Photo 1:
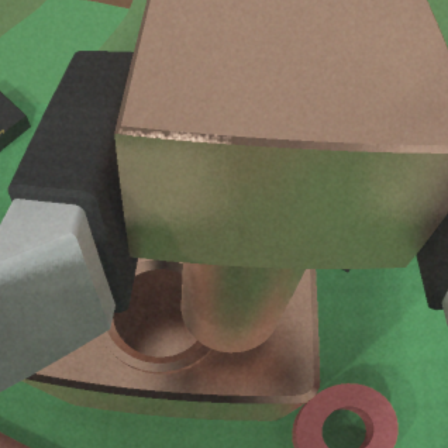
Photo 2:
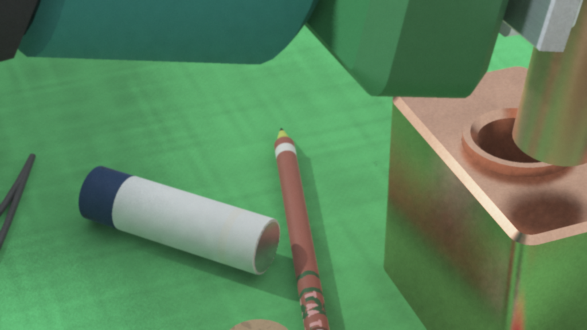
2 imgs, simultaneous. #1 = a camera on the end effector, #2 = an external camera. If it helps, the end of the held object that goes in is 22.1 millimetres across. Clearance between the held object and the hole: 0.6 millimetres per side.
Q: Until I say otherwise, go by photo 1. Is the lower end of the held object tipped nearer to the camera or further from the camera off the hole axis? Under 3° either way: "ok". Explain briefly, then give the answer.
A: If it were straight, the held object would be seen about 16° from end-on
It's seen about 21° from end-on
Its top leans 21 - 16 = 5° further from the camera, so its lower end points nearer to the camera
Answer: nearer

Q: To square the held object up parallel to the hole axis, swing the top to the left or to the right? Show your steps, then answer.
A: Lower end at (230,307)
50 mm back along its center line: (262,187)
If it were straight, that would be at (239,210)
The difference has a component of 27.4 px to the right
At about 6.88 px/mm, that's 27.4 / 6.88 = 4.0 mm
Its top leans asin(4.0 / 50) = 5° that way, so its lower end points to the left
Answer: left

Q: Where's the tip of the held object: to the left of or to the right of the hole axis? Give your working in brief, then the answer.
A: Lower end at (230,307), hole at (159,309)
Gap along the axis ≈ 8.6 mm
Pushed straight in, it lands at (230,316)
Its miss has a component of 69.4 px to the right
Scale that way ≈ 4.22 px/mm
Offset = 69.4 / 4.22 = 16.4 mm
Answer: right

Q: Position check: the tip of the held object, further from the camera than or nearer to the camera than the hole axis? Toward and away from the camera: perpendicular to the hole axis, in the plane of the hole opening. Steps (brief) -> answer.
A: Photo 1: lower end at (230,307), hole at (159,309)
Photo 2: lower end at (554,140), hole at (520,134)
Let g be the gap along the axis, d the offset away from photo 1's camera, and s the offset to the right in photo 1
s ≈ 16.4 mm
In photo 1 it looks -4.5 mm out along the axis: 0.29 g + 0.94 d - 0.21 s = -4.5
In photo 2 it looks -0.6 mm out along the axis: 0.84 g + 0.38 d - 0.39 s = -0.6
Solving: g = 8.6 mm, d = -3.8 mm
Answer: nearer

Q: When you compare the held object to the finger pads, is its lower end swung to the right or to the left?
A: left
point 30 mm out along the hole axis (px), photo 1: (144,267)
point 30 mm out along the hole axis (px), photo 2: (532,37)
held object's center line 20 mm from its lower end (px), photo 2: (572,75)
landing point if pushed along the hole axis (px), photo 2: (550,168)

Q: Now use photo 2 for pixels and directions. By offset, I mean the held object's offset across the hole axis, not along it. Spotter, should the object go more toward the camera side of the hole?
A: No
